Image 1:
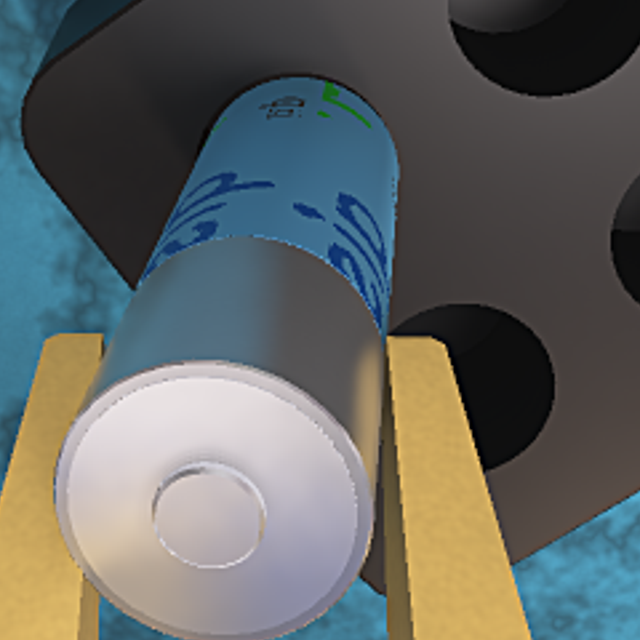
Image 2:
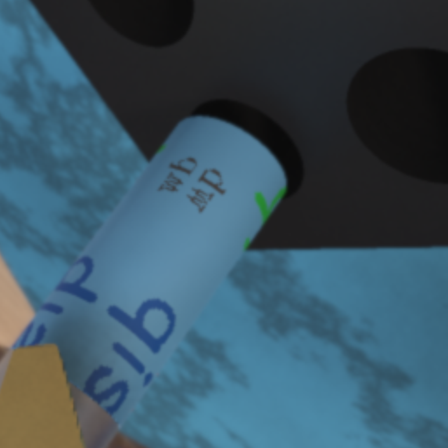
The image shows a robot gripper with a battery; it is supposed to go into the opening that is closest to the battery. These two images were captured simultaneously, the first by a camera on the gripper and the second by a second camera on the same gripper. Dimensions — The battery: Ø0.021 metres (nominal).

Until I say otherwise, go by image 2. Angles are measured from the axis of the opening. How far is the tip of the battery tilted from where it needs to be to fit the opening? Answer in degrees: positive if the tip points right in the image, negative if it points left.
-4°

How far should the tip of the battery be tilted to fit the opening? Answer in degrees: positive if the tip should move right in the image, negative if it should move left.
+4°

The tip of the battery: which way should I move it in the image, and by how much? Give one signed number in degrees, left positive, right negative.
-4°

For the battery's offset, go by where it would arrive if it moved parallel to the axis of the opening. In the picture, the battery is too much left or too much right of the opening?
Too much left

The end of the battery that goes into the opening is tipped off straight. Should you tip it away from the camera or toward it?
away
